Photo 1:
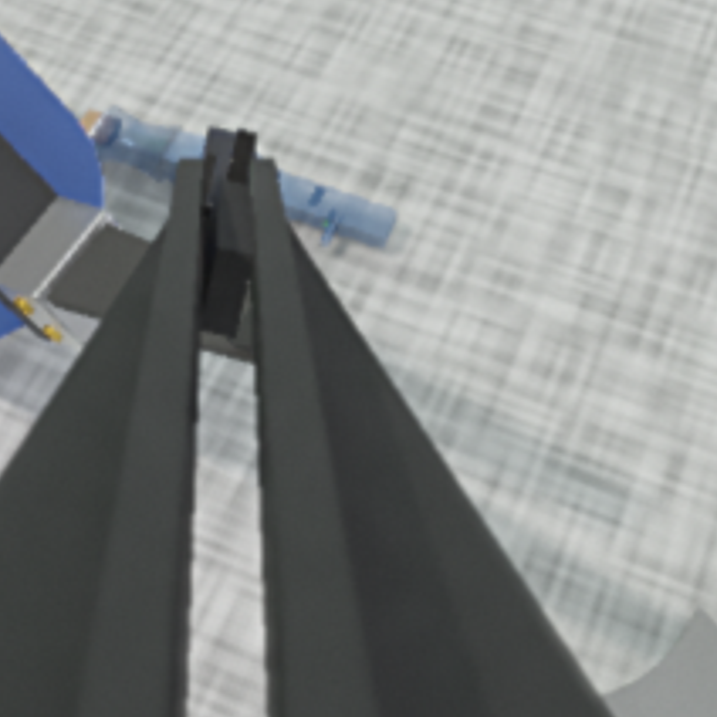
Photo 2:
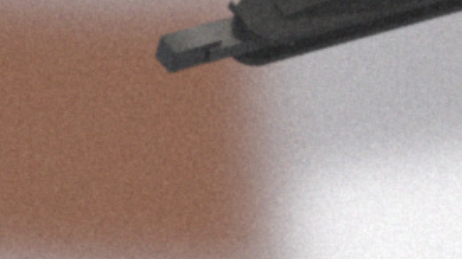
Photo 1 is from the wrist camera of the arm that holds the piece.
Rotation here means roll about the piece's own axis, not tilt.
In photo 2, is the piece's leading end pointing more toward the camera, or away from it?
toward
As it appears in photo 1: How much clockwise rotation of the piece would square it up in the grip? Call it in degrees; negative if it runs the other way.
-12.4
